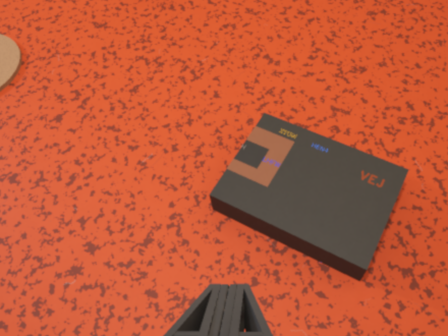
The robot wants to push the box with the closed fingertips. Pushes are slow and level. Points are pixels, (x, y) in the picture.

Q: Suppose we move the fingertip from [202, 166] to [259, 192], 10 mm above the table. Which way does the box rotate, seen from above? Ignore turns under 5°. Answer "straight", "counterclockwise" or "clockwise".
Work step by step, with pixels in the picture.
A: In the picture, it goes mostly right.
The center of mass is at [308, 190].
The push's line passes below the center of mass.
Pushing right, below the center of mass, turns it counterclockwise.
Answer: counterclockwise
